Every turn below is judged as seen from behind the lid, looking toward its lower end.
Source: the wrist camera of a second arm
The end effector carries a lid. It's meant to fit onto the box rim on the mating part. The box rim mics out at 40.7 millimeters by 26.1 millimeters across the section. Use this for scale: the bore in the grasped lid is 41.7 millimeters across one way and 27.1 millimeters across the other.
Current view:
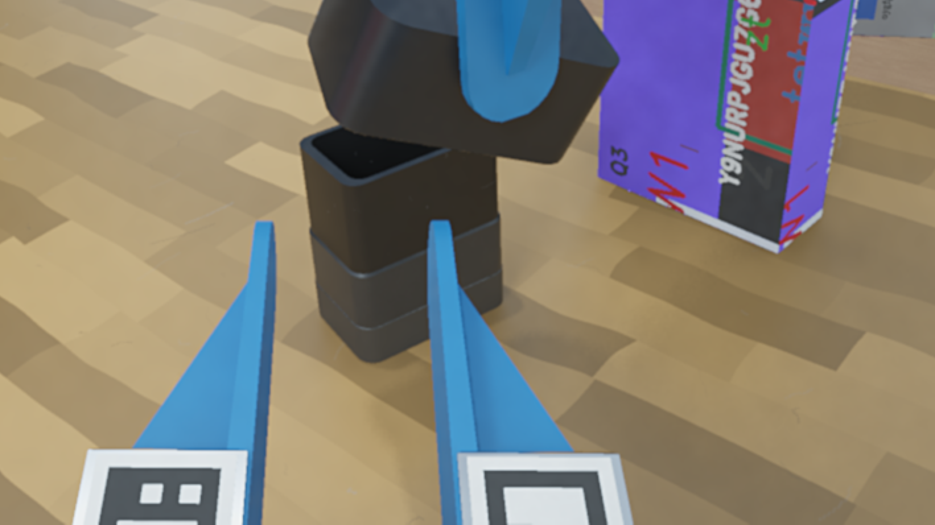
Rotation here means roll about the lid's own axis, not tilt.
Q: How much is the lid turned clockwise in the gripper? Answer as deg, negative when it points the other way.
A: 10
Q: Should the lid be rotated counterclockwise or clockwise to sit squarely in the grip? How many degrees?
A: counterclockwise, 10 degrees
